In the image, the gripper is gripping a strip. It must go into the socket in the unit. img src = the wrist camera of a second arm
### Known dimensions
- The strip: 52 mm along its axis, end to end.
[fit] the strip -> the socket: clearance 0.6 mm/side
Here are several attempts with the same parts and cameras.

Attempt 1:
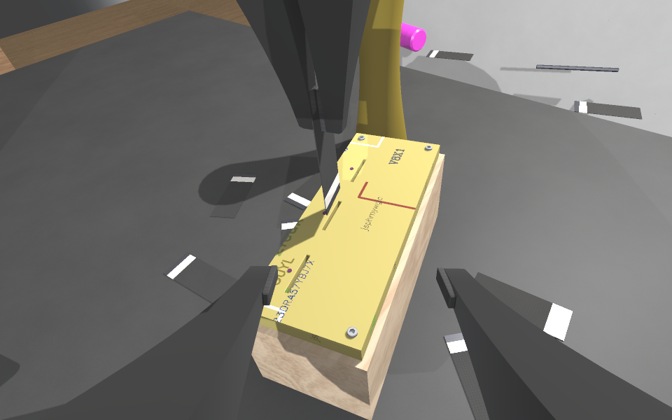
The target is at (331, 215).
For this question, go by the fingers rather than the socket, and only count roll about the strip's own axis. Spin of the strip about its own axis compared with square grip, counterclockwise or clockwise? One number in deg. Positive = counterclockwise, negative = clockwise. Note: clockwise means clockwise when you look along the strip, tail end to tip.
6
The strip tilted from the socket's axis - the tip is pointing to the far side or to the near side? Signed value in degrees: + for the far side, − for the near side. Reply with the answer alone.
0
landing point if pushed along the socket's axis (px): (335, 214)

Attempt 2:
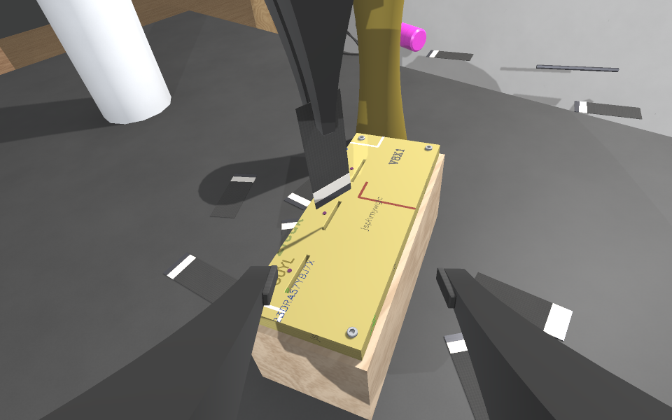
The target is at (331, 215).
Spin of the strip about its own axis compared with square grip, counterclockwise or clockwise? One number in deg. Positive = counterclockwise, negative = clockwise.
13
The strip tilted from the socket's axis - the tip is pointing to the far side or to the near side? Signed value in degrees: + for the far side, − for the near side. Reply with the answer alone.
2
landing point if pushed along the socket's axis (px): (336, 221)

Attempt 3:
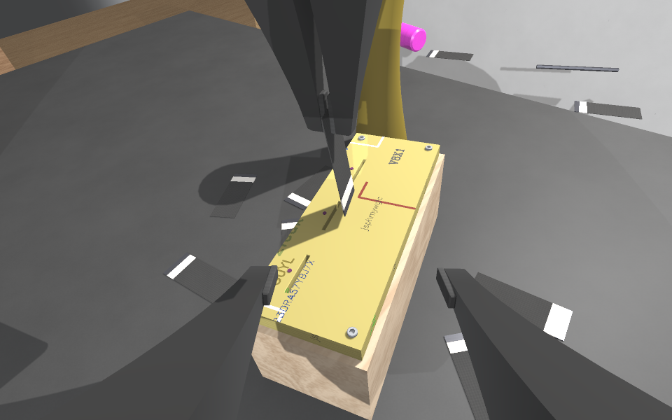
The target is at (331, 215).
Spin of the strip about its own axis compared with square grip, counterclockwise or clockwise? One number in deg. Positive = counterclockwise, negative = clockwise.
8
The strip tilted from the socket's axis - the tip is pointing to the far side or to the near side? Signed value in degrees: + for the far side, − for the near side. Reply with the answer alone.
-4
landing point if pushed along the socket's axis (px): (350, 209)

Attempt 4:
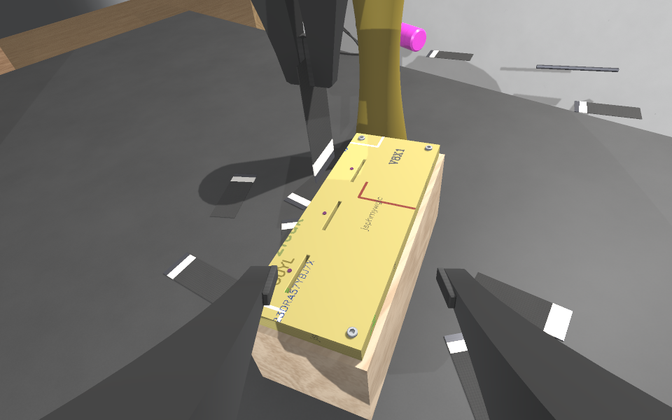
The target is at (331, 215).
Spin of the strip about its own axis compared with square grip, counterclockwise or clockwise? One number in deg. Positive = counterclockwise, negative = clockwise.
0
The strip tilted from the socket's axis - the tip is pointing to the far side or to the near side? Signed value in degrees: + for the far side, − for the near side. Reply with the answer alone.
0
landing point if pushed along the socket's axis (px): (331, 215)

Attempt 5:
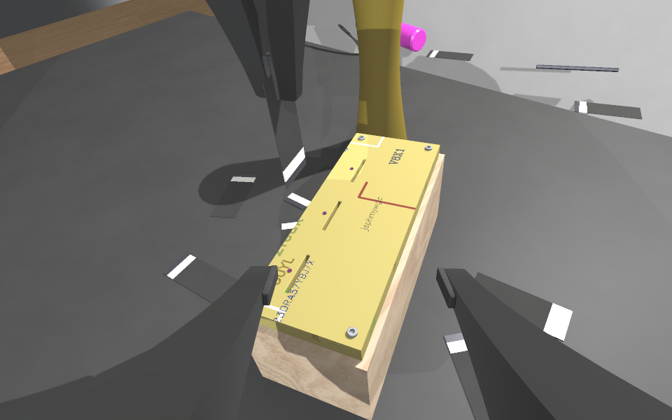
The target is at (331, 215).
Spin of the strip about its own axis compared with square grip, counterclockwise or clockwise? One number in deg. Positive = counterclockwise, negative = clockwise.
0
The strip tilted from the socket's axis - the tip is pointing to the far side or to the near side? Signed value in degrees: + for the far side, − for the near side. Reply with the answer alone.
0
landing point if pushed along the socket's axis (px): (303, 206)

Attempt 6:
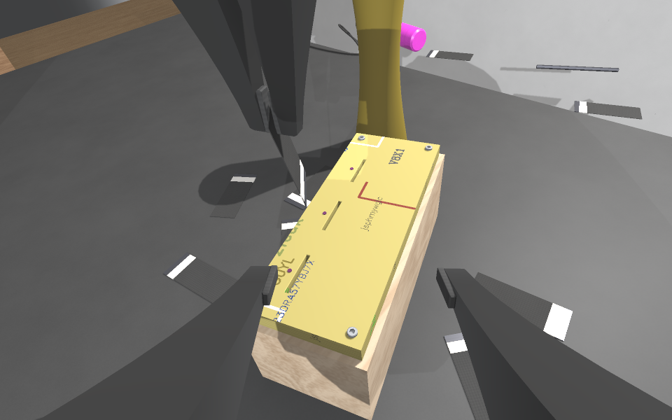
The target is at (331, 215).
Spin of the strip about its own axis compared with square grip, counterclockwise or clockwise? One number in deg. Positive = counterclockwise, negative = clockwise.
25
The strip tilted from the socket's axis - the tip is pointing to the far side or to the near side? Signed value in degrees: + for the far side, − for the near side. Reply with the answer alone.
13
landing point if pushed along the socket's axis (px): (310, 212)

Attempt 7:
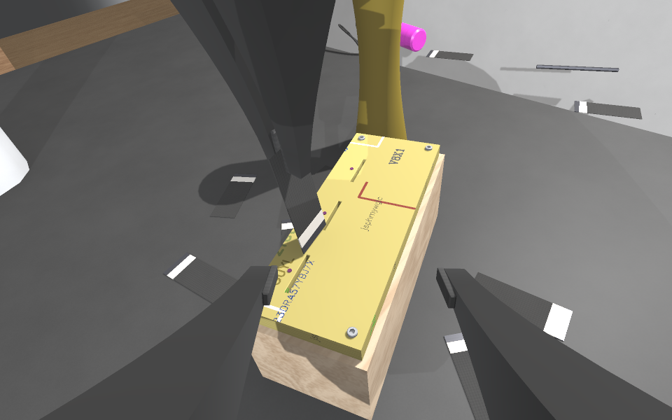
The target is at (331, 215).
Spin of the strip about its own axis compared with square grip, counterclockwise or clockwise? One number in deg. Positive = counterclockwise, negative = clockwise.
14
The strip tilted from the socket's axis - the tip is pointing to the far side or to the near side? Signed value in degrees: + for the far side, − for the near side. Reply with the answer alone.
-3
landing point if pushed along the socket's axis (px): (315, 240)

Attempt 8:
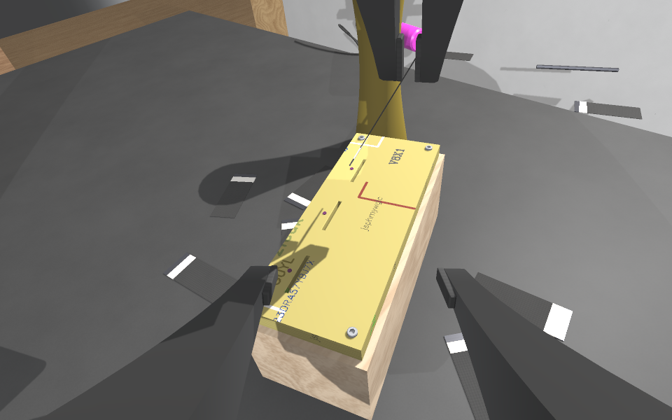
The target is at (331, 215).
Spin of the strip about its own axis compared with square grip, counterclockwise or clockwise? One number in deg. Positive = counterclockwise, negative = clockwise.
5
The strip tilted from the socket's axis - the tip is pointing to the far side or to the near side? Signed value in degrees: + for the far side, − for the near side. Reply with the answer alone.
-7
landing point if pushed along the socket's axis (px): (357, 203)
